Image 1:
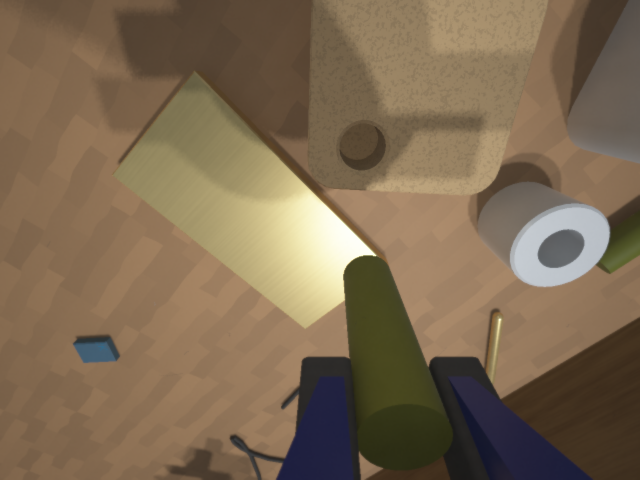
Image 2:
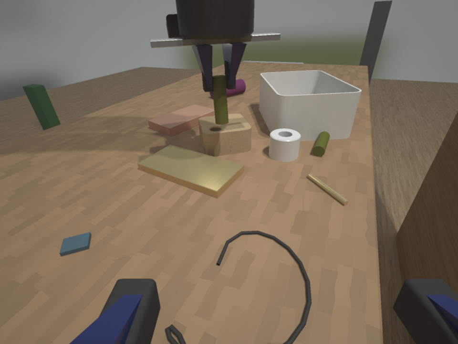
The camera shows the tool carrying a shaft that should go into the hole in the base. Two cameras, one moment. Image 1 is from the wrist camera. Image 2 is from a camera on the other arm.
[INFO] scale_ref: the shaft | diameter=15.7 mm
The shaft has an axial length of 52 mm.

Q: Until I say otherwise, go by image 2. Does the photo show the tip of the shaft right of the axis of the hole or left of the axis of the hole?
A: right
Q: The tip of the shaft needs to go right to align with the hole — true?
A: no
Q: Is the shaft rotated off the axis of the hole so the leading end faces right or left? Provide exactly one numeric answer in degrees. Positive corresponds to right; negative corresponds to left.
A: 1.4
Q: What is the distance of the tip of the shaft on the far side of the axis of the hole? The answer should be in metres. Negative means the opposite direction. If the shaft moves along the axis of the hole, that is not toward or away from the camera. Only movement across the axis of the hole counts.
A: -0.0362
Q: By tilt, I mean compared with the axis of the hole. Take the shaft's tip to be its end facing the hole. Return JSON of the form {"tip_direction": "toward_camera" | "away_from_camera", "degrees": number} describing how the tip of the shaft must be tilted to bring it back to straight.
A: {"tip_direction": "away_from_camera", "degrees": 4.2}
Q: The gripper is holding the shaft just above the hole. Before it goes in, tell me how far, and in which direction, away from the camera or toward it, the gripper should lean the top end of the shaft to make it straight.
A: 4.2 degrees, toward the camera
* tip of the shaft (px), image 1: (366, 276)
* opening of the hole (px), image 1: (362, 148)
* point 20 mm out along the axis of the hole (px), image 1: (370, 161)
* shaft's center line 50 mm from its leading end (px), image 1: (401, 428)
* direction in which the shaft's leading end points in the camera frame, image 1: [0.01, -0.34, 0.94]
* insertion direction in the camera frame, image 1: [0.00, -0.41, 0.91]
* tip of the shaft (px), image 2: (222, 122)
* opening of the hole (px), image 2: (215, 128)
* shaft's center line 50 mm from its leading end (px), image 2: (218, 77)
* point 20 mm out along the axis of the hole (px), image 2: (214, 114)
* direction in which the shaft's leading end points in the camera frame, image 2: [0.06, 0.88, 0.48]
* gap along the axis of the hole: 0.0220 m
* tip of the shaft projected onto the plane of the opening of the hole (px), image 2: (222, 139)
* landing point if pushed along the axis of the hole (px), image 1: (360, 244)
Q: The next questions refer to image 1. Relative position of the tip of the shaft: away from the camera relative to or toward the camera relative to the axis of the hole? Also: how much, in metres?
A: away, 0.0355 m
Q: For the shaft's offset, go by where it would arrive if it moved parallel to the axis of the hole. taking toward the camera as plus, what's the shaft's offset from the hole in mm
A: -35.5 mm
